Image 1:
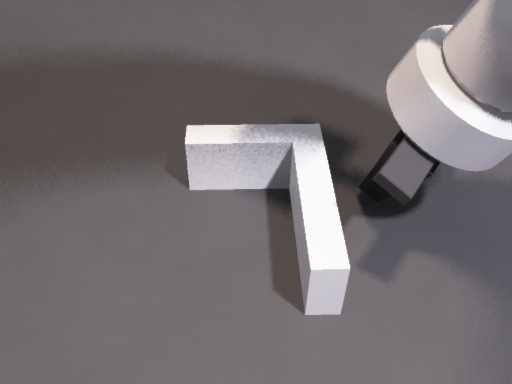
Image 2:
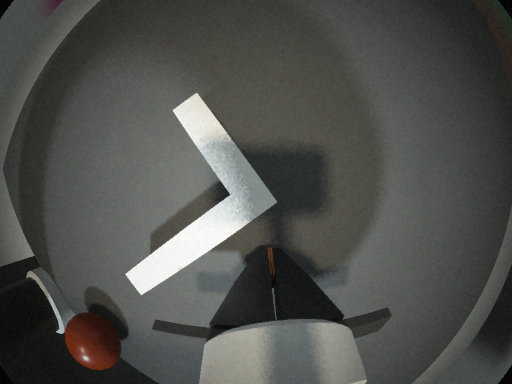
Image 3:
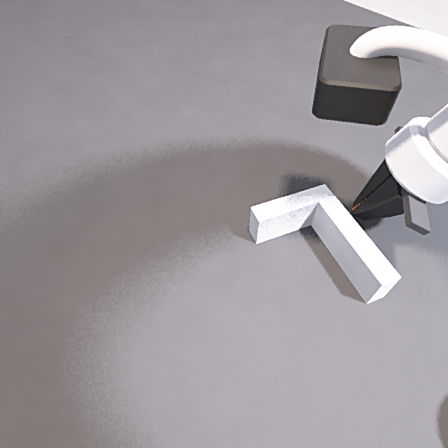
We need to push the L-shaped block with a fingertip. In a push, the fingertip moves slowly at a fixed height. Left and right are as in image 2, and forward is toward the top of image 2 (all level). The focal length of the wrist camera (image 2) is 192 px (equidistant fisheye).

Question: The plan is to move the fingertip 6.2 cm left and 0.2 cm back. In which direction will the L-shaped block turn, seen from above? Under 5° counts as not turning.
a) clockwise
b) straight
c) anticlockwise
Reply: a

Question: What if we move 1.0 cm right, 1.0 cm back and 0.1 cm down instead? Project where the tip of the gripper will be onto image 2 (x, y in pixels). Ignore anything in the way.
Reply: [283, 267]
